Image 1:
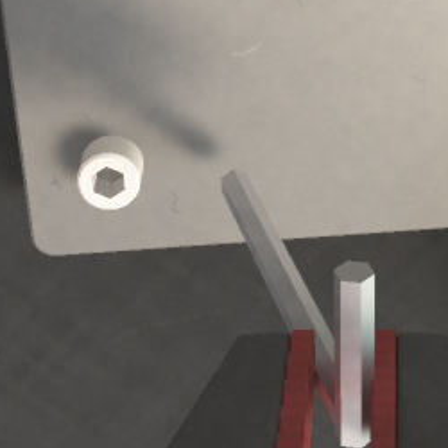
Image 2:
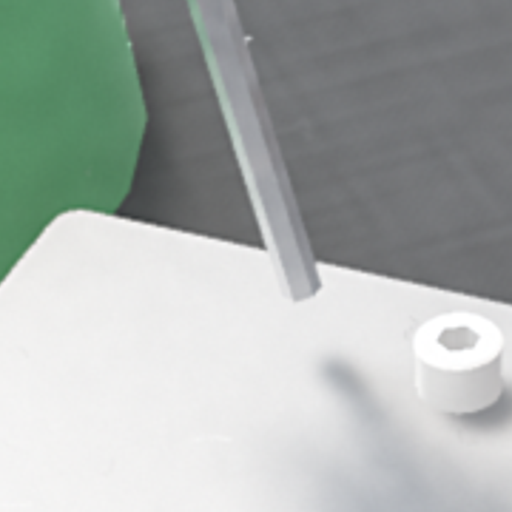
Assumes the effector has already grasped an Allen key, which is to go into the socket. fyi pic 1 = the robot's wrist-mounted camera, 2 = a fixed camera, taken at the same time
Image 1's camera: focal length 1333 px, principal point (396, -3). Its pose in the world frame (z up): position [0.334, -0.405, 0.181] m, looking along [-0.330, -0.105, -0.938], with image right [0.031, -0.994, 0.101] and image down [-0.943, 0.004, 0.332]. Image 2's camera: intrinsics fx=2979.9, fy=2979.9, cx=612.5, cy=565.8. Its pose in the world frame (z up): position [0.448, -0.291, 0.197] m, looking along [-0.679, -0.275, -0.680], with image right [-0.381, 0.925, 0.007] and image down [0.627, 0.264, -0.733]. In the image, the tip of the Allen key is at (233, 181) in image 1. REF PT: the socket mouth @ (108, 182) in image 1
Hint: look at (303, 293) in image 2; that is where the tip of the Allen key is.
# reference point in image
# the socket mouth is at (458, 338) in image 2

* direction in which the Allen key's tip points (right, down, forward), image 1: [-0.35, -0.36, 0.87]
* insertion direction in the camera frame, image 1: [-0.10, -0.33, 0.94]
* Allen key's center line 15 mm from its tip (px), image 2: (258, 152)
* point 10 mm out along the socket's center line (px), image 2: (455, 251)
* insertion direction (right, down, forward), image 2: [-0.01, 0.73, 0.68]
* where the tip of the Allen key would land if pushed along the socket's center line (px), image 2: (303, 298)
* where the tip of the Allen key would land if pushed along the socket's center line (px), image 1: (233, 179)

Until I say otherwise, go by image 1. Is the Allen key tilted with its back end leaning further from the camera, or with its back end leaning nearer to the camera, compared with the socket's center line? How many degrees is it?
0 degrees

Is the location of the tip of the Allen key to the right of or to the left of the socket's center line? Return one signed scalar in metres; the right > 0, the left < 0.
0.0157

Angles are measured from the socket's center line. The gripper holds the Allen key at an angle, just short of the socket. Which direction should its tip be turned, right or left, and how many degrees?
Right, 15 degrees

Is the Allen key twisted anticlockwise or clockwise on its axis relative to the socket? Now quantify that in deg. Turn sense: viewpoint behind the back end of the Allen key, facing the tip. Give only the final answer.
1 degree clockwise

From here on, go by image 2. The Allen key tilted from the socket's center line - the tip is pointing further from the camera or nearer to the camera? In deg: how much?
9 degrees nearer

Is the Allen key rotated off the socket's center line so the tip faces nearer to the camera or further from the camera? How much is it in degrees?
9 degrees nearer

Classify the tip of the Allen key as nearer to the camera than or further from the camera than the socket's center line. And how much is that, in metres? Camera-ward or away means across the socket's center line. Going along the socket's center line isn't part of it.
0.0073 m further

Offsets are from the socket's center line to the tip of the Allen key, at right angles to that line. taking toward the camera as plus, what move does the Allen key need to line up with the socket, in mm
+7.3 mm
